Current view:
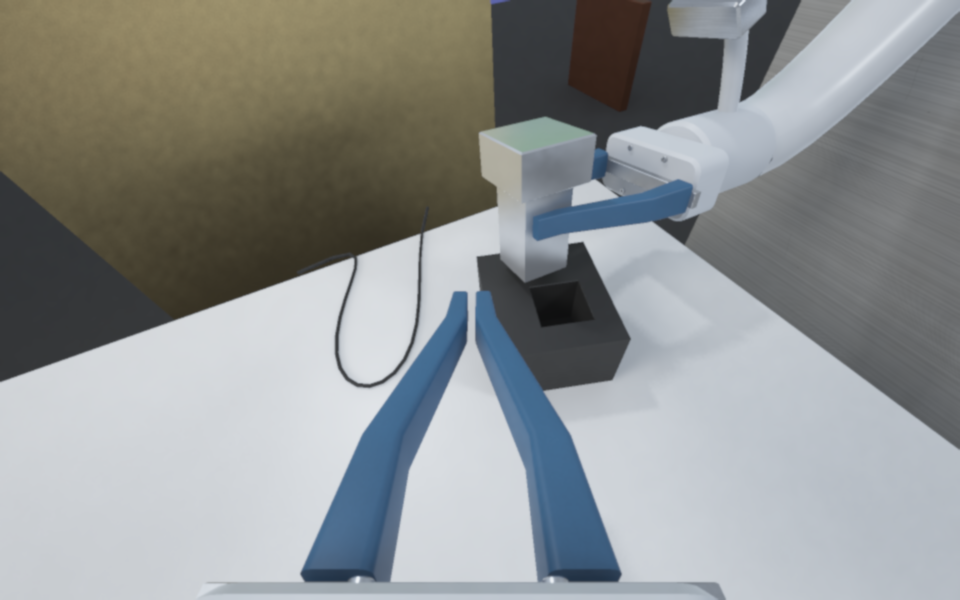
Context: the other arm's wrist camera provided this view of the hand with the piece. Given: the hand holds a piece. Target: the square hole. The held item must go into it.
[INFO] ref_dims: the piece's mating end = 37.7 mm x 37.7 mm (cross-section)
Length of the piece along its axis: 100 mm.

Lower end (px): (532, 263)
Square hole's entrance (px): (560, 302)
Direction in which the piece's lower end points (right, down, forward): [0.08, 0.76, 0.64]
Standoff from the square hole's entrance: 9 mm
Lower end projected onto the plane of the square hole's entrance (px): (531, 272)
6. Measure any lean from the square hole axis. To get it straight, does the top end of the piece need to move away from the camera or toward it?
Toward
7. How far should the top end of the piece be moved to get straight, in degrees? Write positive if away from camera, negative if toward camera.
-9°
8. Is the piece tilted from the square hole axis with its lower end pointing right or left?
Right
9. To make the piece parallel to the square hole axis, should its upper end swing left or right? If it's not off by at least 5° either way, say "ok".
ok
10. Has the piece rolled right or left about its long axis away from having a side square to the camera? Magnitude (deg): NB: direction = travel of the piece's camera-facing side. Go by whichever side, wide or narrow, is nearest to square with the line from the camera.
Right, 34°
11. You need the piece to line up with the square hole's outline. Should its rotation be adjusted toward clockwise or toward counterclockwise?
It should be adjusted toward clockwise.
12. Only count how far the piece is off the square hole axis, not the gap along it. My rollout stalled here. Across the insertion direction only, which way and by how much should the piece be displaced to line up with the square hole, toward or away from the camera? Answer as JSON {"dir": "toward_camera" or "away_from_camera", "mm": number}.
{"dir": "toward_camera", "mm": 30}
